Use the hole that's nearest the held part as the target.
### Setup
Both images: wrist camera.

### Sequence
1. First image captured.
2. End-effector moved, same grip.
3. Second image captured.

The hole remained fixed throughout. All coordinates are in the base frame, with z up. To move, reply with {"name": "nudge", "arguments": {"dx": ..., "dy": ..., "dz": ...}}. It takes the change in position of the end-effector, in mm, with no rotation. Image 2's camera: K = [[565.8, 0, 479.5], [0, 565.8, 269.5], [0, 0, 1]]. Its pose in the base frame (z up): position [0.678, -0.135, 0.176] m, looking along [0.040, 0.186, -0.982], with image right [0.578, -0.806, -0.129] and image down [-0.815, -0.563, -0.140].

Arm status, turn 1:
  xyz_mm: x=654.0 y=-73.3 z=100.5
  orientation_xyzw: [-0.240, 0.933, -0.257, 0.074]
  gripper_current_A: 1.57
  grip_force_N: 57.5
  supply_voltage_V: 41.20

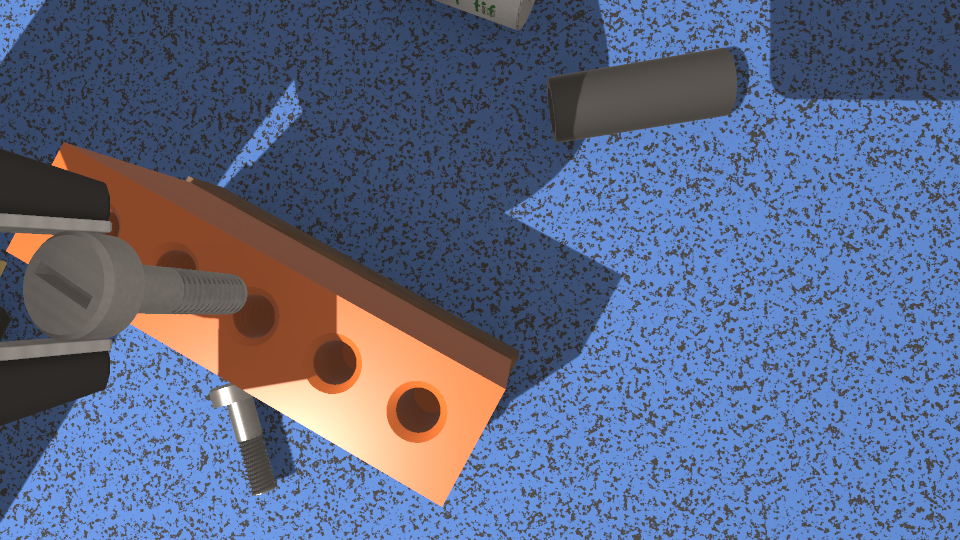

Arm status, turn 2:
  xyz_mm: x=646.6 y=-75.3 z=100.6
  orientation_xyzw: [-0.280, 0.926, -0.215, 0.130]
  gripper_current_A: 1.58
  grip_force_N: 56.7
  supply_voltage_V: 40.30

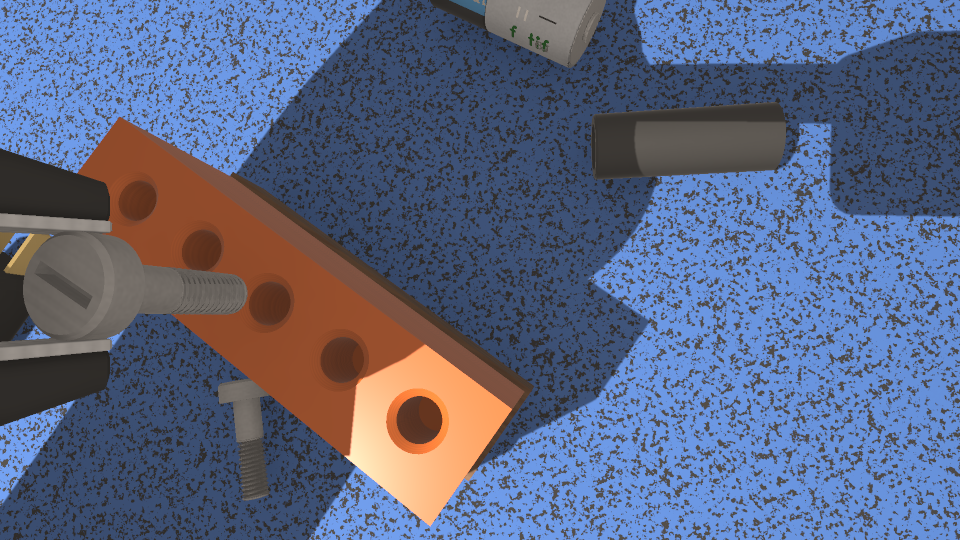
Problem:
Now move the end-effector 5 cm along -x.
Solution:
{"name": "nudge", "arguments": {"dx": -50.0, "dy": 0.0, "dz": 0.0}}

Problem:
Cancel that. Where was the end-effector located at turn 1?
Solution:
x=654.0 y=-73.3 z=100.5
